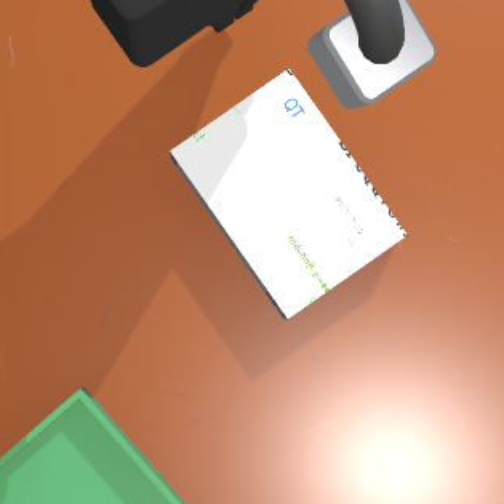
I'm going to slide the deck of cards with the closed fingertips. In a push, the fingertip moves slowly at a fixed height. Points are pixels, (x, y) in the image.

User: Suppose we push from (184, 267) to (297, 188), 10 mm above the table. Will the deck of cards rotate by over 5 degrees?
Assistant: No.
